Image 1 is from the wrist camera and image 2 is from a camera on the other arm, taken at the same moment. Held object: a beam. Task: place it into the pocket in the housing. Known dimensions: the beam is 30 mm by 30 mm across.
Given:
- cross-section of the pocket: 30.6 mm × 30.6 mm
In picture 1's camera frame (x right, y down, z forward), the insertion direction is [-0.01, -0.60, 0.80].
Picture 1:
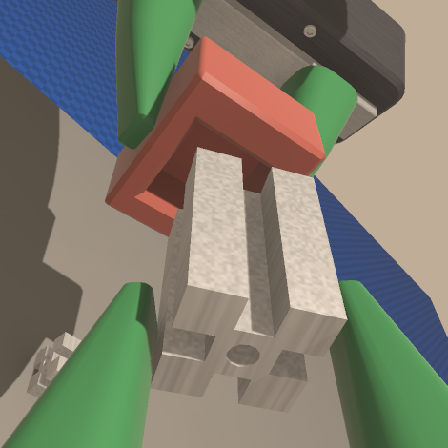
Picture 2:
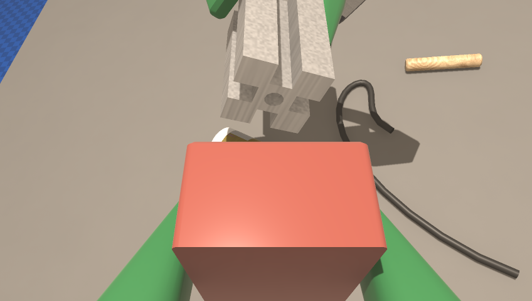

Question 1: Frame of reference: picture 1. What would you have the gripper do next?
Turn the beam 18.7° clockwise, as seen from its tail end. Shift the beam 7.6 mm left and 11.0 mm away from the camera. Then guide it straight in.
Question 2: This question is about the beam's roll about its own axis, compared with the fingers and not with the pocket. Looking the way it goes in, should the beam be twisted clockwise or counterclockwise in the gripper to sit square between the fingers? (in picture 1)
It should be twisted counterclockwise in the gripper.
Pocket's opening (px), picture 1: (210, 186)
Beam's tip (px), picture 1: (237, 210)
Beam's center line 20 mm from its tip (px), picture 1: (239, 261)
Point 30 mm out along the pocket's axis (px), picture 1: (208, 249)
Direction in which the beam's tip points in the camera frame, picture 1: [-0.01, -0.60, 0.80]
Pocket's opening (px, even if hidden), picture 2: (273, 190)
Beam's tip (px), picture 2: (273, 99)
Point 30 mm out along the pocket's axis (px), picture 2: (272, 118)
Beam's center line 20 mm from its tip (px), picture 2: (273, 58)
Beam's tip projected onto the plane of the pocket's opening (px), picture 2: (275, 169)
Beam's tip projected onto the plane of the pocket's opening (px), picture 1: (235, 156)
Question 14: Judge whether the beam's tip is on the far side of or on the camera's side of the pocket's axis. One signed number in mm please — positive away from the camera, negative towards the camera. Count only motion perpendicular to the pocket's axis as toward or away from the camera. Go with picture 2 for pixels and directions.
-13.4
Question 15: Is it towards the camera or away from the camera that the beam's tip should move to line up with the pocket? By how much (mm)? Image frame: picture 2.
Away, 13.4 mm
